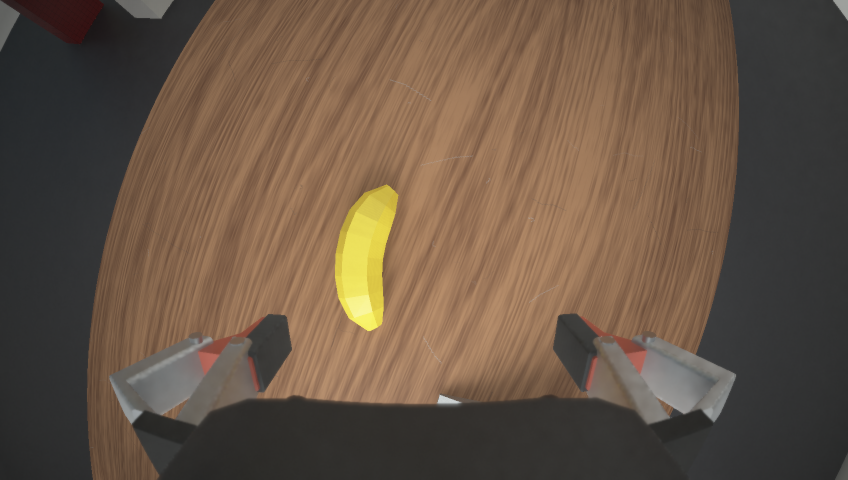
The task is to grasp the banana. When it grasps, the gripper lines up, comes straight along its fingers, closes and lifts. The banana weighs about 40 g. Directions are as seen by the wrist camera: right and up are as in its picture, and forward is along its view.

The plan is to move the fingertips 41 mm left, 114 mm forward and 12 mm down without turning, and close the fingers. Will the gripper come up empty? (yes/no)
no
